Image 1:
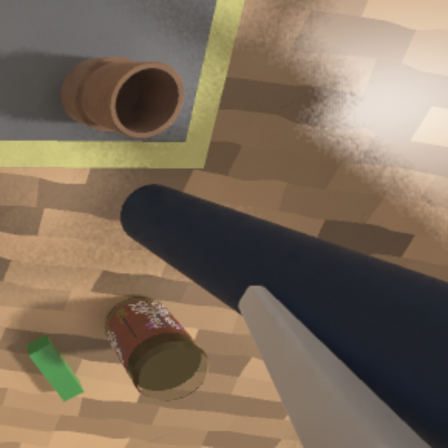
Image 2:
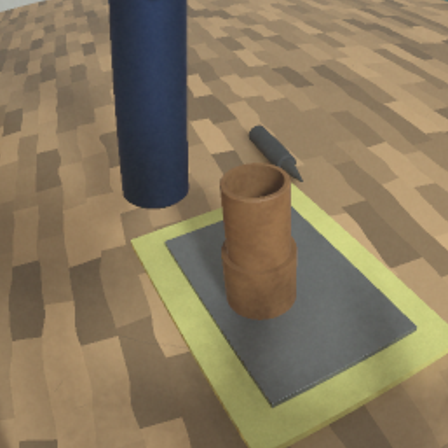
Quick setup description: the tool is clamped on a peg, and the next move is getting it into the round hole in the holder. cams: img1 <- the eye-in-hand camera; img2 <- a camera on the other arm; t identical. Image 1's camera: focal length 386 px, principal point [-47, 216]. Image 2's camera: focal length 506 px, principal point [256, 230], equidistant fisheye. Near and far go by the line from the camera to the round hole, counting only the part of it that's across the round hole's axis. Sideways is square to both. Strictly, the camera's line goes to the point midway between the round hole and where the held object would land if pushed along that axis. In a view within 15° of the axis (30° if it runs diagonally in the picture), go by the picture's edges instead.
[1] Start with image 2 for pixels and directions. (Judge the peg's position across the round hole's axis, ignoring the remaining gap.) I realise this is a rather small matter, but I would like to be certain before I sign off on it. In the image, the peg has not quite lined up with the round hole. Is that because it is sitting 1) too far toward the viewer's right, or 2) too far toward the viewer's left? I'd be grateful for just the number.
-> 2
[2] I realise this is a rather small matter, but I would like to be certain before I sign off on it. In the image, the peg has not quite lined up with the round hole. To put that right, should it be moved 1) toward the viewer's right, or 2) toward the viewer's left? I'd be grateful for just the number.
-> 1
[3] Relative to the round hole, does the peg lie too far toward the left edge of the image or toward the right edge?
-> It lies too far toward the left edge.
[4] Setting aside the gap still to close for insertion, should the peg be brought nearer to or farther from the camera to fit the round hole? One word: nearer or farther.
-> farther
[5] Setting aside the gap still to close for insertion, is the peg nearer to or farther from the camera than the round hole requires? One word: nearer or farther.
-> nearer
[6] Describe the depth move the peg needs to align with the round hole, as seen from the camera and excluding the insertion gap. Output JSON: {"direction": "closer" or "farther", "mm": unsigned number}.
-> {"direction": "farther", "mm": 14}
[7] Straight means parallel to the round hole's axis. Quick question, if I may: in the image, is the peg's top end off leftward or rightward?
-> It is off 6° rightward.
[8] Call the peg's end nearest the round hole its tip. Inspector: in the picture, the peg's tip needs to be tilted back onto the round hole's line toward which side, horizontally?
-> Right
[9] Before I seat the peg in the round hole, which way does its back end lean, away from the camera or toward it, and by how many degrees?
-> Away from the camera, by 2 degrees.
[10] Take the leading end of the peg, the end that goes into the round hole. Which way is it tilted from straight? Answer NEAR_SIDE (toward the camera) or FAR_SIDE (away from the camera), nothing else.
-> NEAR_SIDE
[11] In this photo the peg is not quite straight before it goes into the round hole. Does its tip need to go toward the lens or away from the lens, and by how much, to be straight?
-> Away from the lens, 2°
